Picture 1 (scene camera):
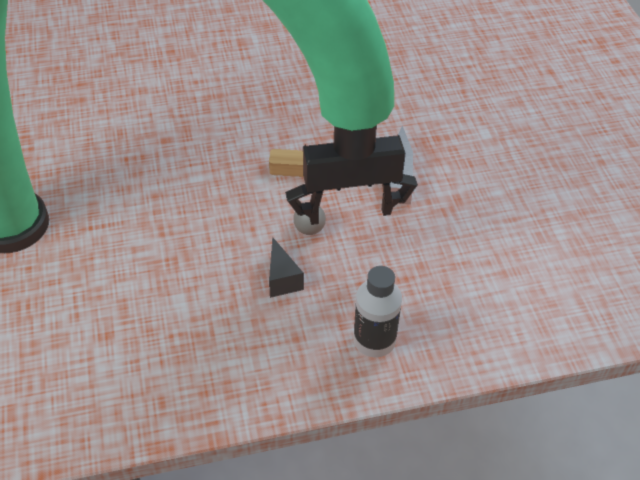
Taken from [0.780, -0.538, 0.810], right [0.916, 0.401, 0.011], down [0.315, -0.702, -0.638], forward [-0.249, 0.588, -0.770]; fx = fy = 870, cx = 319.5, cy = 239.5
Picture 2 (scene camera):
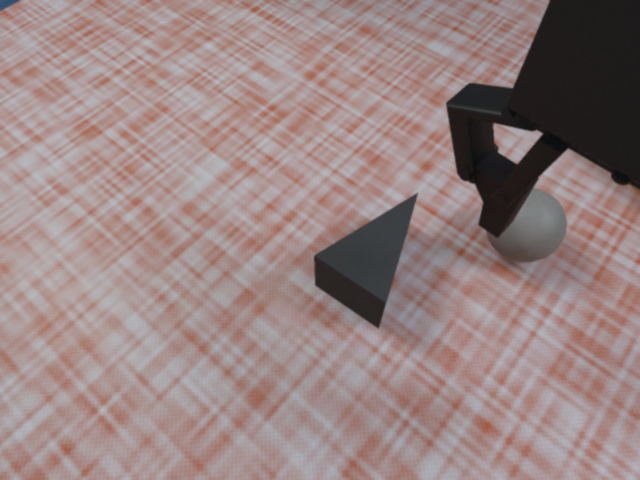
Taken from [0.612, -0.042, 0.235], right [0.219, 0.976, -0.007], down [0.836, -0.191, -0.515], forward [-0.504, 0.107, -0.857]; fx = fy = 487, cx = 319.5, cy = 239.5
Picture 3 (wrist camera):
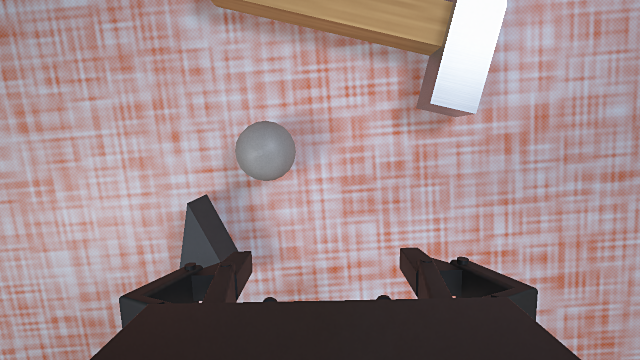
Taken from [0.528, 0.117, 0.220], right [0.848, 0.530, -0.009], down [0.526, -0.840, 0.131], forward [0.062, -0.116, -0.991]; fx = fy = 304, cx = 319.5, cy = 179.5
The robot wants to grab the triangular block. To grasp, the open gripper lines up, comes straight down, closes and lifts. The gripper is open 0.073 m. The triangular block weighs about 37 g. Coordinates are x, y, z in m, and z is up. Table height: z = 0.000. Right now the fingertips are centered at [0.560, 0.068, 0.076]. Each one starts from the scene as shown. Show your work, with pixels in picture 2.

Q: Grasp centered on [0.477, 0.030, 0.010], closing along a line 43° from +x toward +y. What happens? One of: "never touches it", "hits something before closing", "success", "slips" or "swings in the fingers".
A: Open fingertips: [342, 191] and [457, 254]
Their height above the table: 0.010 m
Way in: clear.
The fingers overlap it by 0.023 m from their tips.
Width at the pads: 0.007 m
Once gripped, the pads press on it about 20° from head-on.
Weight: about 37 g
Center of mass: [370, 263], 0.034 m horizontally from the middle of where it's gripped
The pads can hold that.
Answer: success

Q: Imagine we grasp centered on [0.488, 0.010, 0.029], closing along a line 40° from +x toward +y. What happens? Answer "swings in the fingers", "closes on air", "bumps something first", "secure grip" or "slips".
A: Open fingertips: [313, 190] and [433, 264]
Their height above the table: 0.029 m
Way in: clear.
The fingers overlap it by 0.004 m from their tips.
Width at the pads: 0.021 m
Once gripped, the pads press on it about 20° from head-on.
Weight: about 37 g
Center of mass: [370, 263], 0.011 m horizontally from the middle of where it's gripped
The pads can hold that.
Answer: secure grip
